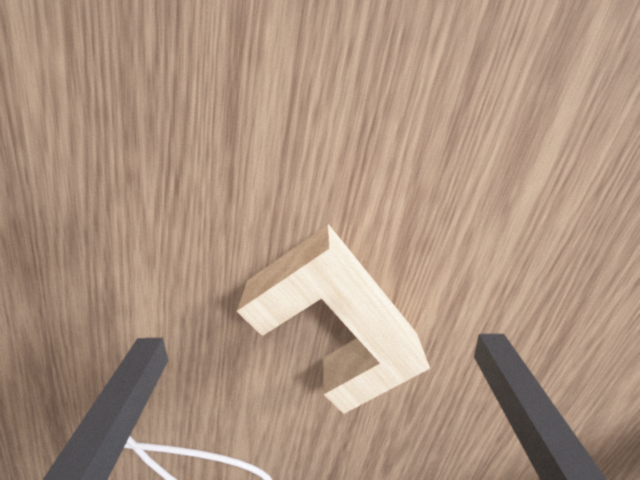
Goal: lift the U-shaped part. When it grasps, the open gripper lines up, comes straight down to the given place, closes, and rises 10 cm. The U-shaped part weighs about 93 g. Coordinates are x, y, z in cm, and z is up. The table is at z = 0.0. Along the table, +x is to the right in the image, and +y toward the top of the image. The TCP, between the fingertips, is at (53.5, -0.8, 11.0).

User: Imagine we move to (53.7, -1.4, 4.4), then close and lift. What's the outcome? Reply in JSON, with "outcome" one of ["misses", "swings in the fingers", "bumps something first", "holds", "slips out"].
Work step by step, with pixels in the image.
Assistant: Open fingertips: (218, 269) and (426, 266)
Their height above the table: 4.4 cm
Way in: clear.
Between the pads: nothing. They close 0.9 cm short of it.
Answer: {"outcome": "misses"}

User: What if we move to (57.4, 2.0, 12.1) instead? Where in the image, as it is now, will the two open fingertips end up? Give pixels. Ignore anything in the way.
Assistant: (268, 302) and (639, 297)

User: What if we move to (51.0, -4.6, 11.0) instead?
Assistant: (118, 424) and (394, 420)

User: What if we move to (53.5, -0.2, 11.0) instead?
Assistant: (162, 335) and (479, 332)

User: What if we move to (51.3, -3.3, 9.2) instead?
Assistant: (139, 365) and (395, 362)

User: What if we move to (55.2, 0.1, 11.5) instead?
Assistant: (206, 336) and (536, 332)

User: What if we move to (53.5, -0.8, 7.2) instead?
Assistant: (198, 289) and (442, 286)

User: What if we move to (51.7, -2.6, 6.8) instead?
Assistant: (166, 316) and (395, 314)
